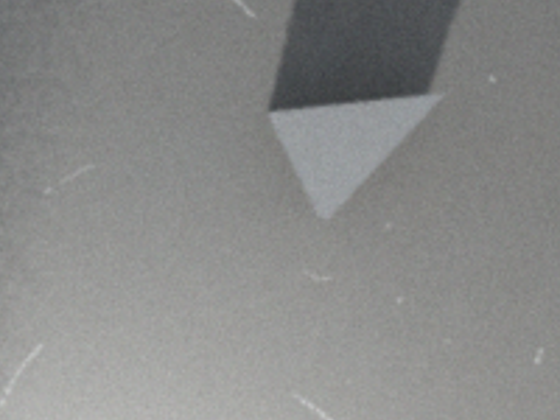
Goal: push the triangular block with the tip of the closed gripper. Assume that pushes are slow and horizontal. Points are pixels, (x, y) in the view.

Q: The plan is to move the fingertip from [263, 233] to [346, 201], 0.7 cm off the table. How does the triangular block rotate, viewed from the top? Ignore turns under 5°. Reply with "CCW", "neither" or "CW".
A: CCW

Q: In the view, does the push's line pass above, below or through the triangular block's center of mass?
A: Below it

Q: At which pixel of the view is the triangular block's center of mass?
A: [342, 142]

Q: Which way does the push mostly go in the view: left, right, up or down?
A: right
